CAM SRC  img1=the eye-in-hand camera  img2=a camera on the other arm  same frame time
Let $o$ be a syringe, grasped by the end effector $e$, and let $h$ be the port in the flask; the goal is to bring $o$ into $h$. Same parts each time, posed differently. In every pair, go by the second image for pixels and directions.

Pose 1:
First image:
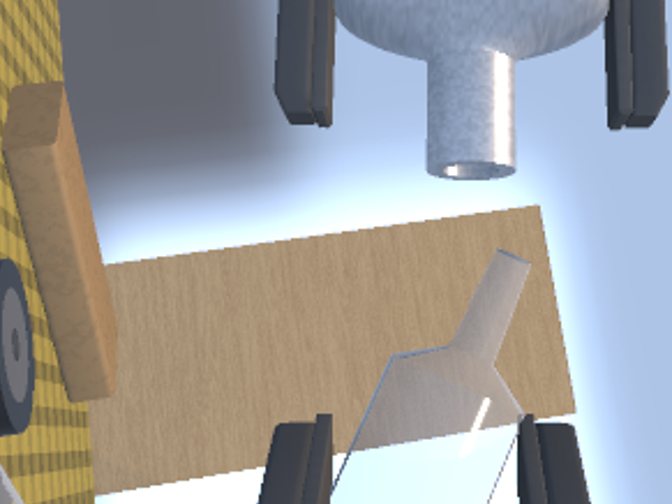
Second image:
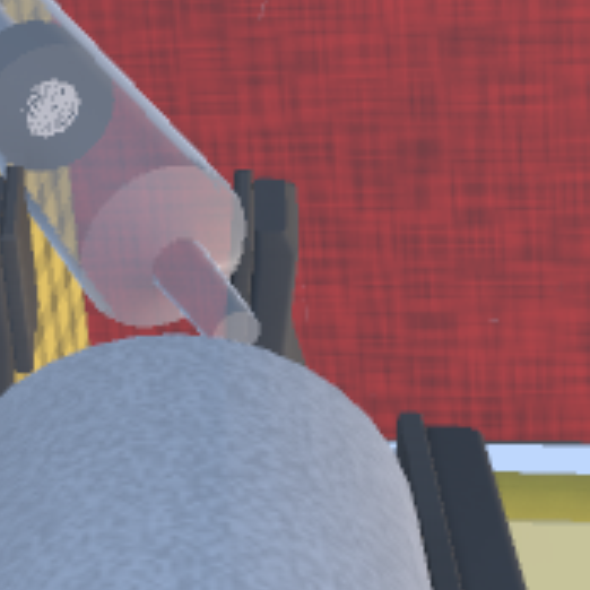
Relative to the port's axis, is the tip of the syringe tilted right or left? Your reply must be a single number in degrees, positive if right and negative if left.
24

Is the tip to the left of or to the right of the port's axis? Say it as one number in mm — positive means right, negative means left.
4.1
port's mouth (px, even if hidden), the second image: [176, 398]
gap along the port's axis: 8.4 mm

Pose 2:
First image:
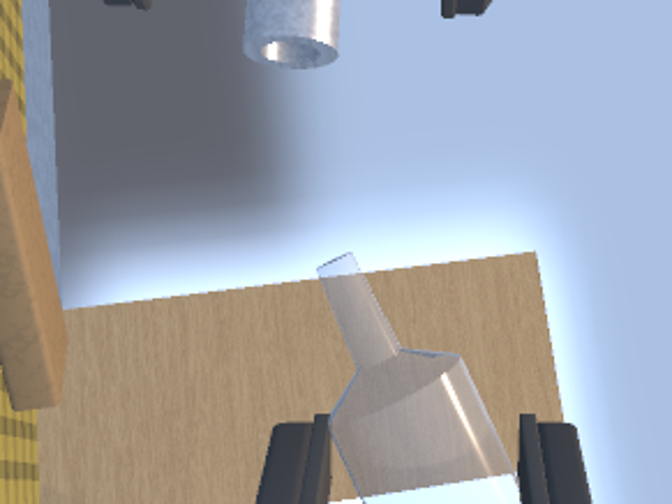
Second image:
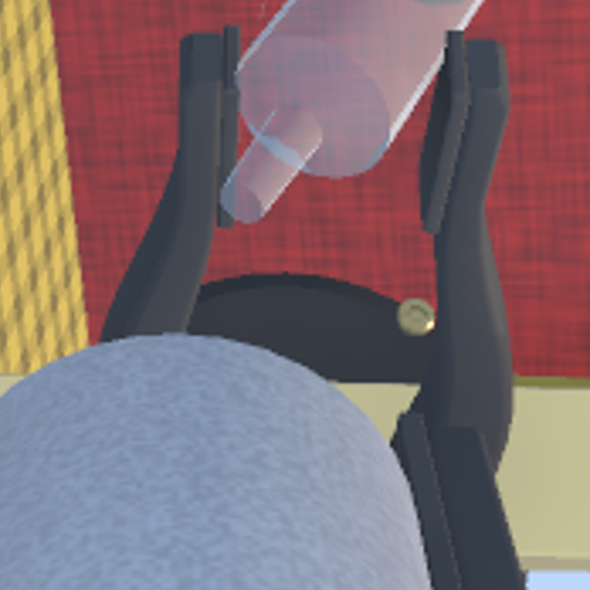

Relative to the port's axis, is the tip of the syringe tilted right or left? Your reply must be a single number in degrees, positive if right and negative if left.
-27

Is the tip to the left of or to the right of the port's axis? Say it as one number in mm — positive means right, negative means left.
4.8
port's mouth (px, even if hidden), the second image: [176, 398]
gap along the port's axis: 18.5 mm
